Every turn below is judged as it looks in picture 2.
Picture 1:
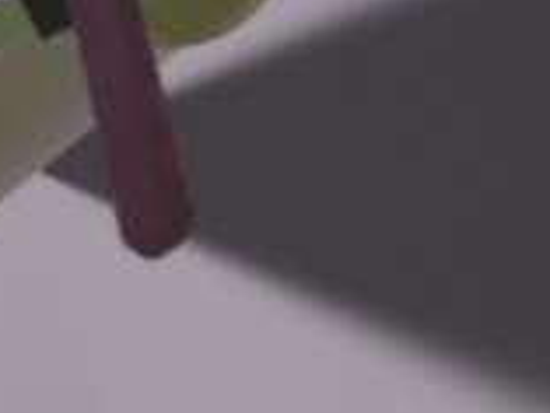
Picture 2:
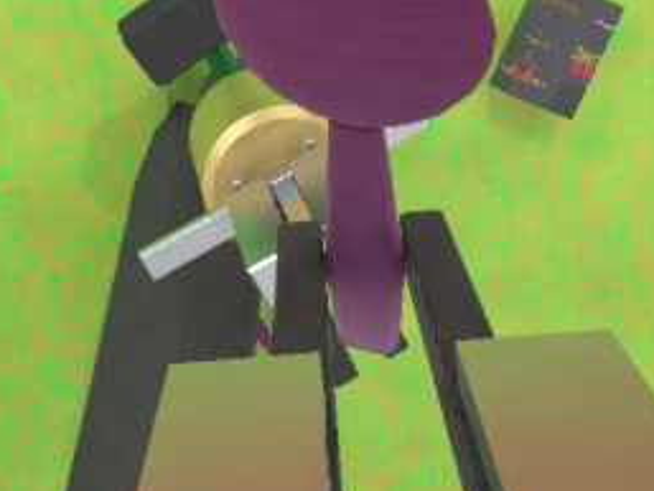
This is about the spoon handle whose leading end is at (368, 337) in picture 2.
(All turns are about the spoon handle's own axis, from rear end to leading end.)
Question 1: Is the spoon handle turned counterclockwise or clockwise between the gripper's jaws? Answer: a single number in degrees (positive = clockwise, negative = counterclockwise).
16
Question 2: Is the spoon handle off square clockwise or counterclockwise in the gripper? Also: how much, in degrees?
Clockwise, 16 degrees
